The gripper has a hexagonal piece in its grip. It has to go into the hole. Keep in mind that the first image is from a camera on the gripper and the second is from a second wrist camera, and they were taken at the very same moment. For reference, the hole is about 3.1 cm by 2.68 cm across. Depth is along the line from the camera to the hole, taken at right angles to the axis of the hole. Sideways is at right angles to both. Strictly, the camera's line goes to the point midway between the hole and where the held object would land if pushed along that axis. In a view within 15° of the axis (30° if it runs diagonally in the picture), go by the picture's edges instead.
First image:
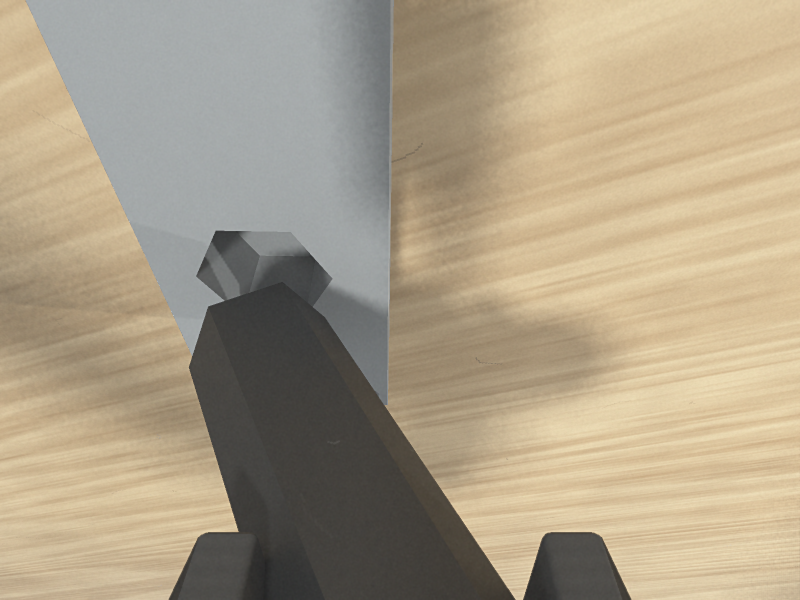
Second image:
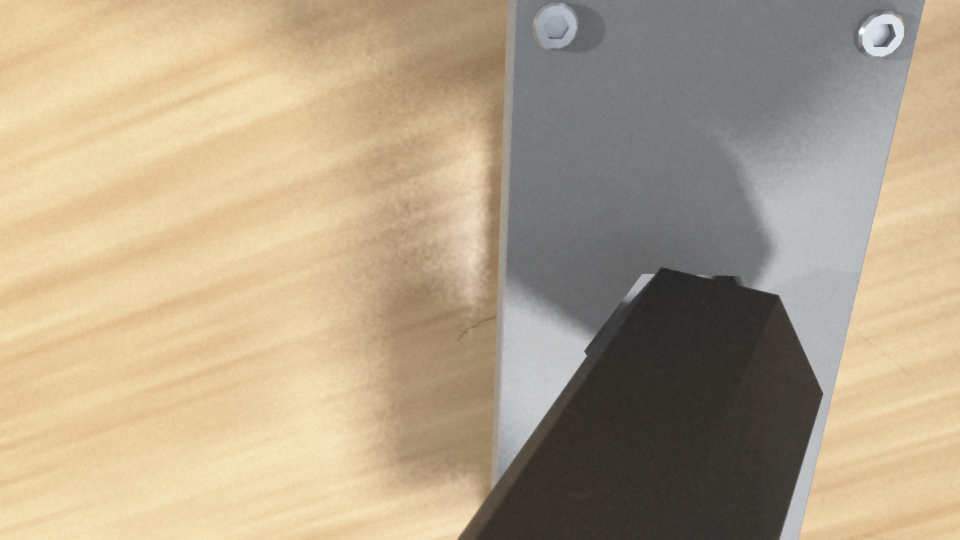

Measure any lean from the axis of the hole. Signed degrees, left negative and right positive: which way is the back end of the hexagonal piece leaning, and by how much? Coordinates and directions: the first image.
+24°
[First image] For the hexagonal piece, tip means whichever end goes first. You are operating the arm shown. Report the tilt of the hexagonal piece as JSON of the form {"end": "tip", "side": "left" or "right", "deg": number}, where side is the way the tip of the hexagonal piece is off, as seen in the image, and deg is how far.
{"end": "tip", "side": "left", "deg": 24}
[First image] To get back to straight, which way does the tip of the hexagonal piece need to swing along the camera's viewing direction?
Toward the camera
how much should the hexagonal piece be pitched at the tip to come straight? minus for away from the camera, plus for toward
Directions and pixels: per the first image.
+19°
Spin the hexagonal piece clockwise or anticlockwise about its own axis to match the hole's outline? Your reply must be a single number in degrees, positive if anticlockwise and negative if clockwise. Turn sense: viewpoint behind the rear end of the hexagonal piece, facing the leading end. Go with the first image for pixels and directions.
-1
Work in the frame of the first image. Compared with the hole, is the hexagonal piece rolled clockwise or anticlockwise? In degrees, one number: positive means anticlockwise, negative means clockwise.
1
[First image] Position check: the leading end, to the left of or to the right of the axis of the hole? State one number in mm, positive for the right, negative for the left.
2.5
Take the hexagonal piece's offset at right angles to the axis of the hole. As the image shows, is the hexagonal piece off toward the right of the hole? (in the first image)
Yes
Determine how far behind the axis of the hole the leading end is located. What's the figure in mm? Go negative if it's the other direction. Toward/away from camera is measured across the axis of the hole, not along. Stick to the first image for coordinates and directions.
5.9
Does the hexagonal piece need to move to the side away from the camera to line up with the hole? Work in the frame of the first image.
No
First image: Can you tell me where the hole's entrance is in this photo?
(264, 277)
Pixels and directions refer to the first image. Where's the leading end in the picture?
(260, 340)
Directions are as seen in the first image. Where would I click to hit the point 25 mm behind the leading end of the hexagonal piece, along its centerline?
(299, 422)
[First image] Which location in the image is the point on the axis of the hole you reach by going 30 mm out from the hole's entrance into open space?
(234, 390)
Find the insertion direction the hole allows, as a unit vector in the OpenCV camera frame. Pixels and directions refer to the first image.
[0.00, -0.73, 0.68]
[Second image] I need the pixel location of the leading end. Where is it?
(707, 361)
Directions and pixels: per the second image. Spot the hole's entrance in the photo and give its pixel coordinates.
(683, 353)
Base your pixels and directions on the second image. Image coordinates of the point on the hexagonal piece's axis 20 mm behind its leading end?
(659, 454)
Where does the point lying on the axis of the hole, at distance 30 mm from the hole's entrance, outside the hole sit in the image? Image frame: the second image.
(737, 477)
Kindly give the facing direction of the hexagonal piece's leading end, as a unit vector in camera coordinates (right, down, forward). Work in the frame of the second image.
[0.48, -0.47, 0.74]
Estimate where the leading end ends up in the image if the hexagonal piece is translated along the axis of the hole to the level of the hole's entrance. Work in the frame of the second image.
(685, 316)
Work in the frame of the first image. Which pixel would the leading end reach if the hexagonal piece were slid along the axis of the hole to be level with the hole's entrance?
(270, 297)
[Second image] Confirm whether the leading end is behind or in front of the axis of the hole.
in front
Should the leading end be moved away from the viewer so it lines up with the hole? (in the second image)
yes
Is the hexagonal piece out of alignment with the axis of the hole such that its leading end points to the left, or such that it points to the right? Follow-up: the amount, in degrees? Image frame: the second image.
right, 30 deg
